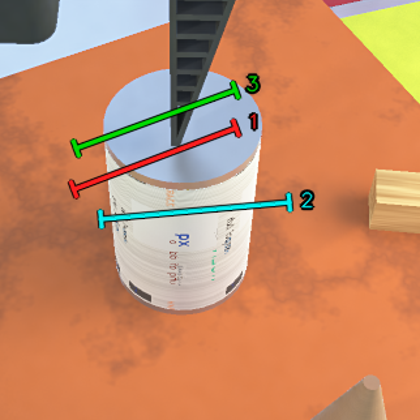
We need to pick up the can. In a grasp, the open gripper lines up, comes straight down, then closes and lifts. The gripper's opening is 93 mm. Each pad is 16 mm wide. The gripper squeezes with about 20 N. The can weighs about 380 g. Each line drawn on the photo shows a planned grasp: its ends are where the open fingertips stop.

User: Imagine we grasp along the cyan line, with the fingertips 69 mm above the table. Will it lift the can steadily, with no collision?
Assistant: Yes
